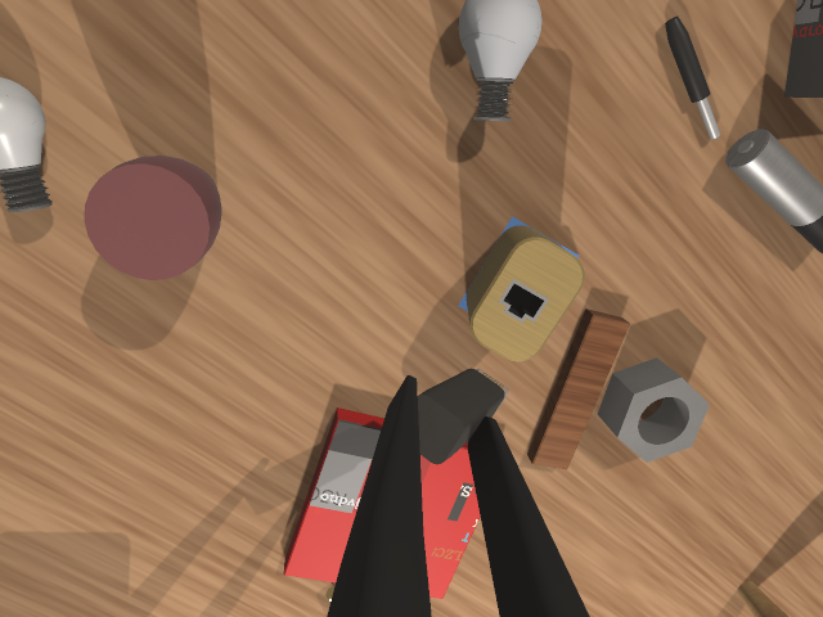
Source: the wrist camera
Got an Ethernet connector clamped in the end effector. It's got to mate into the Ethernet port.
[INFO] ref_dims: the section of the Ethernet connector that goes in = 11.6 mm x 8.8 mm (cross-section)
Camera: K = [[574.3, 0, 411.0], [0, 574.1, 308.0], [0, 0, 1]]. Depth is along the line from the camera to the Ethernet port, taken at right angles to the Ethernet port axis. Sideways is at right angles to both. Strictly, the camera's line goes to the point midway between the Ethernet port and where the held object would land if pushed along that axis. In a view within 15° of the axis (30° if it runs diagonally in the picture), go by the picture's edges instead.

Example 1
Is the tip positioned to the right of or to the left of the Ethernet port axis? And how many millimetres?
19.7 mm left

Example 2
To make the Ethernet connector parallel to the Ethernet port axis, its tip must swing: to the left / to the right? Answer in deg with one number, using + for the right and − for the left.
-13

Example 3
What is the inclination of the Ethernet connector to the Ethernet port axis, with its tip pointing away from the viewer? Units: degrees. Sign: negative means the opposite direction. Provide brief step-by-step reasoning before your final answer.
Tip at [489, 387]
50 mm back along its center line: [438, 423]
If it were straight, that would be at [504, 467]
The difference has a component of 55.6 px toward the viewer
At about 4.01 px/mm, that's 55.6 / 4.01 = 13.9 mm
Its tail end leans asin(13.9 / 50) = 16° that way, so its tip points away from the viewer
Final answer: 16

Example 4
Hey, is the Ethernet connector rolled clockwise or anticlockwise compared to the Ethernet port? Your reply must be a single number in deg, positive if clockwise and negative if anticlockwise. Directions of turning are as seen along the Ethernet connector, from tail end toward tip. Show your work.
Across its tip, its midline runs from [474, 376] to [505, 398]
Matched to the Ethernet port, that would run from [474, 376] to [505, 398]
So it's rolled about 0°
Final answer: 0

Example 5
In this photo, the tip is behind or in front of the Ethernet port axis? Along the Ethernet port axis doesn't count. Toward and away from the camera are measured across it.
Behind

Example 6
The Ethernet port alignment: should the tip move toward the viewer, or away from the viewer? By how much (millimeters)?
16.4 mm toward
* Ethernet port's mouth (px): [523, 300]
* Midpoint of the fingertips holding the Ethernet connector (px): [442, 411]
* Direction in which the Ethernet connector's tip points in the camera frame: [0.36, -0.04, 0.93]
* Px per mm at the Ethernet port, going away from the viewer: 2.8
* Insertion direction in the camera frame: [0.06, -0.24, 0.97]
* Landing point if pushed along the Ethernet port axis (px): [484, 360]
